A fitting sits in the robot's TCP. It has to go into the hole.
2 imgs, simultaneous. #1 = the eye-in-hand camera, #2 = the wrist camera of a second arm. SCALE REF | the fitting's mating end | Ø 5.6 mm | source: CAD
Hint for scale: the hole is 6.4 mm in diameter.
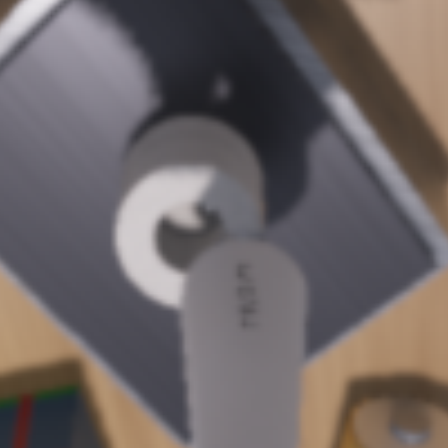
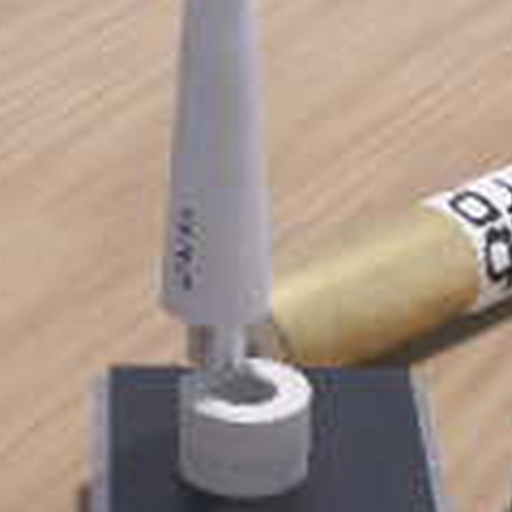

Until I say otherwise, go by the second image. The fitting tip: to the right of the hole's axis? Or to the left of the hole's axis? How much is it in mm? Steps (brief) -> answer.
Tip at (215, 358), hole at (244, 389)
Gap along the axis ≈ 1.3 mm
Pushed straight in, it lands at (215, 370)
Its miss has a component of 29.9 px left
Scale that way ≈ 10.36 px/mm
Offset = 29.9 / 10.36 = 2.9 mm
Final answer: 2.9 mm left

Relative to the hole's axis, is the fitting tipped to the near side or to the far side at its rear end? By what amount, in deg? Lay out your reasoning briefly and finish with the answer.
Tip at (215, 358)
30 mm back along its center line: (218, 60)
If it were straight, that would be at (218, 60)
The difference has a component of 0.0 px to the near side
At about 4.21 px/mm, that's 0.0 / 4.21 = 0.0 mm
Its rear end leans asin(0.0 / 30) = 0° that way
Final answer: 0°

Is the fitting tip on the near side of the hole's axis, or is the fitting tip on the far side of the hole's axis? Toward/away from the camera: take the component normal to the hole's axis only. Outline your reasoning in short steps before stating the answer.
The second image: tip at (215, 358), hole at (244, 389)
The first image: tip at (243, 260), hole at (190, 239)
Let g be the gap along the axis, d the offset away from the second image's camera, and s the offset to the right in the second image
s ≈ -2.9 mm
In the second image it looks 2.9 mm out along the axis: 0.88 g + 0.48 d = 2.9
In the first image it looks 4.6 mm across the axis (right is positive): 0.64 d - 0.77 s = 4.6
Solving: g = 1.3 mm, d = 3.7 mm
Final answer: far side
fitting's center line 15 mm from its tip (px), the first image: (244, 364)
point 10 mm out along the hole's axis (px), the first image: (188, 305)
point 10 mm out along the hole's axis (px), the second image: (246, 294)
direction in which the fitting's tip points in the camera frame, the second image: [-0.06, 0.80, 0.60]
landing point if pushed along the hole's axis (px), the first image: (242, 252)
